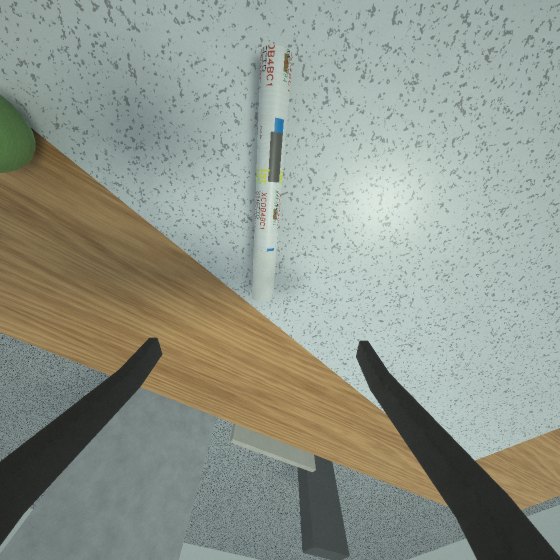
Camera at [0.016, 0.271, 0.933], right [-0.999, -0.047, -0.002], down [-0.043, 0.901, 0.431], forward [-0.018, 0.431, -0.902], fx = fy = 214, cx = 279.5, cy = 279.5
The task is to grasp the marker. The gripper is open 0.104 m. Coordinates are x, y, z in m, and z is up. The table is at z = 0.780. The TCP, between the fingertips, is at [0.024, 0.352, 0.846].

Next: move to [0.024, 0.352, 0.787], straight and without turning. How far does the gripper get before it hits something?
All the way

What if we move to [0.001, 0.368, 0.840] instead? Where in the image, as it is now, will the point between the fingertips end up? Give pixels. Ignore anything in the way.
[299, 361]

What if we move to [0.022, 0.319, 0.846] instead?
[263, 292]

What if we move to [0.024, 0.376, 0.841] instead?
[259, 371]

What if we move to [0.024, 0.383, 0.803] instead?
[263, 338]

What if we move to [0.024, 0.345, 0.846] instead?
[259, 337]

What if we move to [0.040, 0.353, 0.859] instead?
[221, 368]

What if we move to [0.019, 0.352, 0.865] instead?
[267, 377]

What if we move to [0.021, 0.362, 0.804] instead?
[267, 316]
